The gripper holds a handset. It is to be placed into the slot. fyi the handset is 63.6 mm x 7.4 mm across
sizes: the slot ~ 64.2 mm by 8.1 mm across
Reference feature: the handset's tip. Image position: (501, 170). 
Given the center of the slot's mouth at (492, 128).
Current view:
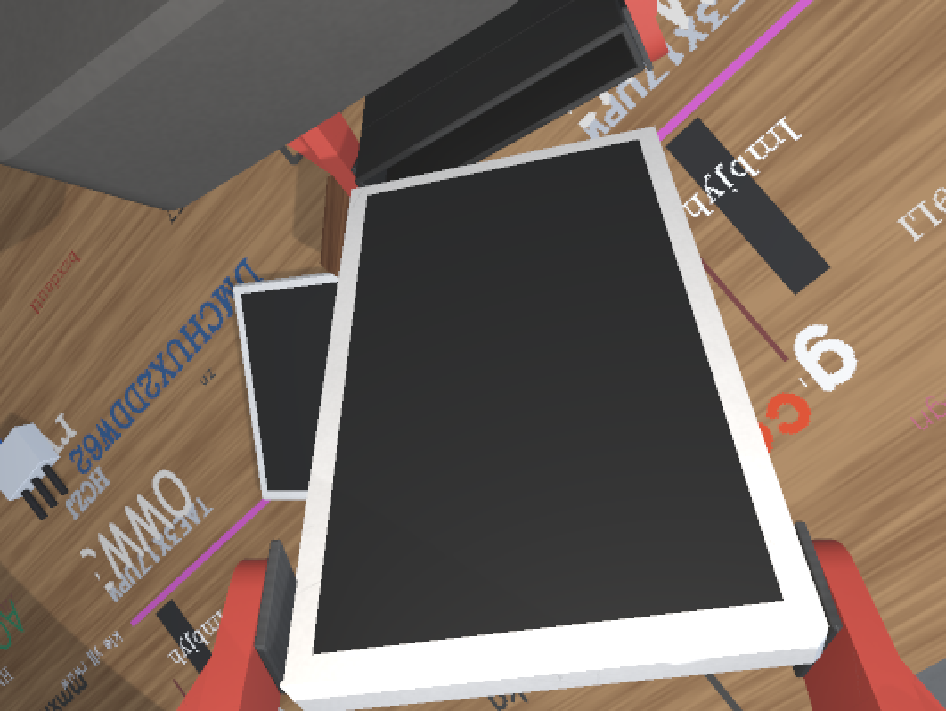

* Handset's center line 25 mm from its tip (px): (507, 242)
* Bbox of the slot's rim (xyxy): [362, 33, 636, 208]
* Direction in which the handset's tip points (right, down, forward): [-0.02, -0.75, 0.66]
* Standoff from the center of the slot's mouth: 12.1 mm
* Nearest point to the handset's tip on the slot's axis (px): (494, 159)
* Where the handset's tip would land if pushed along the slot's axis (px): (498, 140)
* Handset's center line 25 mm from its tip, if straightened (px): (508, 243)
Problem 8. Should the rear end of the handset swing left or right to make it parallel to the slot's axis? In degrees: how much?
0°
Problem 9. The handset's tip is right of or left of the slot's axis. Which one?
Right
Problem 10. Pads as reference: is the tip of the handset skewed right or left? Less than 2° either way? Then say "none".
none
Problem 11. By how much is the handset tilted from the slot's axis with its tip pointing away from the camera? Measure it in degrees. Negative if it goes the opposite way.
0
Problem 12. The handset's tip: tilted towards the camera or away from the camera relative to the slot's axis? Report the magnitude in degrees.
0°
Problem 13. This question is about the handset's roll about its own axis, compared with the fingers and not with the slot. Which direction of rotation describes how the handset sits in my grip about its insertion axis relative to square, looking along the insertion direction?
Counterclockwise
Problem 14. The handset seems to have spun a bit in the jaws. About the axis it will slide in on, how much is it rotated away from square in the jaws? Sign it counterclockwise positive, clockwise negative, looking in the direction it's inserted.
11°
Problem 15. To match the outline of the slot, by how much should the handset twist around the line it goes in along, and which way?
Anticlockwise, 19°.
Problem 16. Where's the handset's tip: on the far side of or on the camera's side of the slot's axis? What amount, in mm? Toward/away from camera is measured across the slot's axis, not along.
2.9 mm to the far side
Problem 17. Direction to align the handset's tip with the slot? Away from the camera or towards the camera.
Towards
